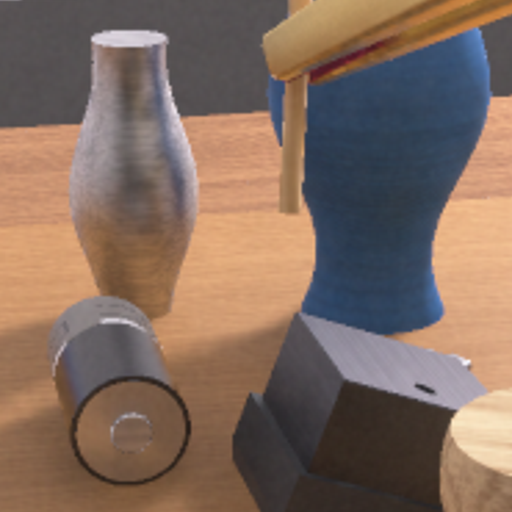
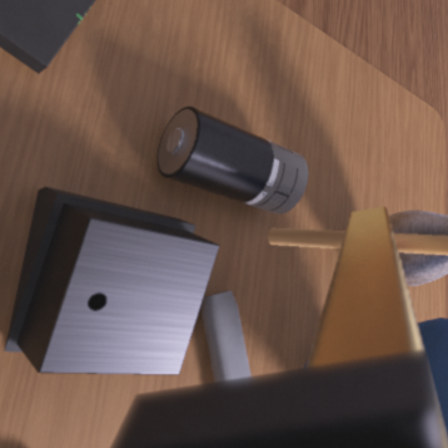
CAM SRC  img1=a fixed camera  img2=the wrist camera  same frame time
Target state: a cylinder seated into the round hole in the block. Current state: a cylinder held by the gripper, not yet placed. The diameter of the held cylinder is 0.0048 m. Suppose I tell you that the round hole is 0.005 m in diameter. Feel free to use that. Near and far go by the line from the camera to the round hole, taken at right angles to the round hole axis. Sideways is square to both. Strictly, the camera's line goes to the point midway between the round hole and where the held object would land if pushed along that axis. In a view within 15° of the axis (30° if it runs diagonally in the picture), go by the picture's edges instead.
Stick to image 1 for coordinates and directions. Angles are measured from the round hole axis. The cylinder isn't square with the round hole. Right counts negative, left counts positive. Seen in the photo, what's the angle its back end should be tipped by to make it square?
-18°
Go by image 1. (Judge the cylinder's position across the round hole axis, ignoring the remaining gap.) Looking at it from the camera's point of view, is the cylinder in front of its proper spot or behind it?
behind
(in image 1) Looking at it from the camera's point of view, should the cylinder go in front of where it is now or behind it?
front
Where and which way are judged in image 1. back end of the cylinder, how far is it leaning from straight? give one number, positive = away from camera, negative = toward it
+10°
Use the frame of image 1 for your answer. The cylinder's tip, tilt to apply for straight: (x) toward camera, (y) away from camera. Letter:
y
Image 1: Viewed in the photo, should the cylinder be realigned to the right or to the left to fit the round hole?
Right
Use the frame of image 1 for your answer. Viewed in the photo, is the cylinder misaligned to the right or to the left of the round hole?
Left
